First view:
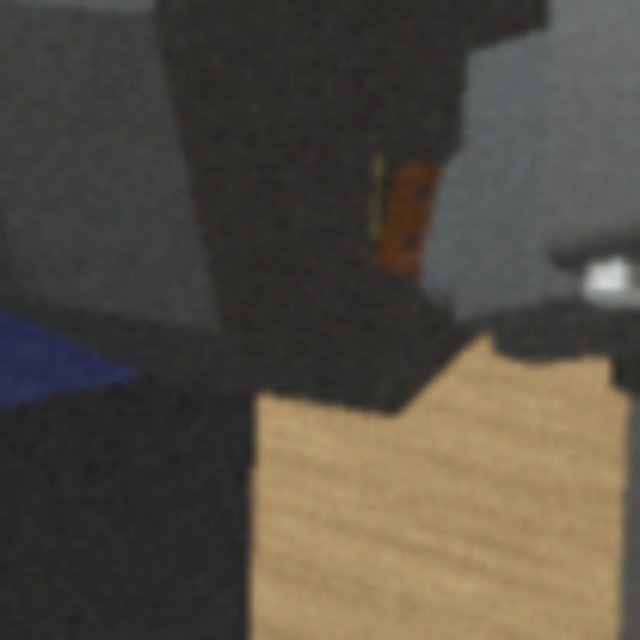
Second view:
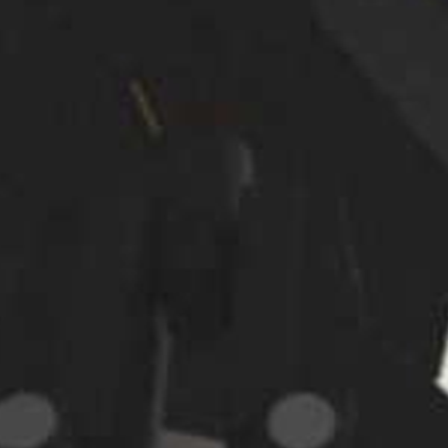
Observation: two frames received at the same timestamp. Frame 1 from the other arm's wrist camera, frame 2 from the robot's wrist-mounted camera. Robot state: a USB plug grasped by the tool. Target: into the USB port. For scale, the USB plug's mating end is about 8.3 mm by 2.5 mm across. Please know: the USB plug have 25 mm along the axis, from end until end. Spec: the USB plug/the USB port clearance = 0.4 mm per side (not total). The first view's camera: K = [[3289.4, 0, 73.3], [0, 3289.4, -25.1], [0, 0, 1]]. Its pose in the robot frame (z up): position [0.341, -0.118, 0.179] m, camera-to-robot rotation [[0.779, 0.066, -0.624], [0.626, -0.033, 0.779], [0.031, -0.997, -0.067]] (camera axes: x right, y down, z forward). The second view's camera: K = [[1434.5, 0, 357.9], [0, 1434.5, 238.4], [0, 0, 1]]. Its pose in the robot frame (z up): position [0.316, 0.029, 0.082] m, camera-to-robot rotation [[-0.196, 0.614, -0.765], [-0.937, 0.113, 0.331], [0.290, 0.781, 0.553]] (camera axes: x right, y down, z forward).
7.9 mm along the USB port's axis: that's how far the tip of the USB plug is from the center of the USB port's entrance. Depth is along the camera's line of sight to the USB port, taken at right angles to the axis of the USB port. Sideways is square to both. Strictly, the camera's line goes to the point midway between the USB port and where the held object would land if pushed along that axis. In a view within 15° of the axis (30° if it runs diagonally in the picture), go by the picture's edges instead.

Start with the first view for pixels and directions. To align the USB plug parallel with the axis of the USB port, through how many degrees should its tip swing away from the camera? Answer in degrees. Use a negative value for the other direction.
-12
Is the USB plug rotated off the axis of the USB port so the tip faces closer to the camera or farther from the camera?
farther
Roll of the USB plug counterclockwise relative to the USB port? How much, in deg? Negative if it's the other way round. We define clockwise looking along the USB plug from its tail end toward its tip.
-17
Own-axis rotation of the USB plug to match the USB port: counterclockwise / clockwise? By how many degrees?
counterclockwise, 17 degrees
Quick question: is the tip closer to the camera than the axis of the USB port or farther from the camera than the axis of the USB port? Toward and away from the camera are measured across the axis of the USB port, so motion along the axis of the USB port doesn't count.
closer
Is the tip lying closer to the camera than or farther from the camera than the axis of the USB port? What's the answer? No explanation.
closer
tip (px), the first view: (395, 216)
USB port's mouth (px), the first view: (385, 198)
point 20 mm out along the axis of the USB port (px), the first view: (611, 228)
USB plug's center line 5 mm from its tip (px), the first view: (444, 225)
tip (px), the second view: (217, 145)
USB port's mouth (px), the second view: (143, 112)
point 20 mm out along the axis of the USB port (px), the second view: (74, 232)
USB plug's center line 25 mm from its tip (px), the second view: (192, 307)
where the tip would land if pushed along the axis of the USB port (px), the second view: (239, 101)
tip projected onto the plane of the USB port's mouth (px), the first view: (307, 204)
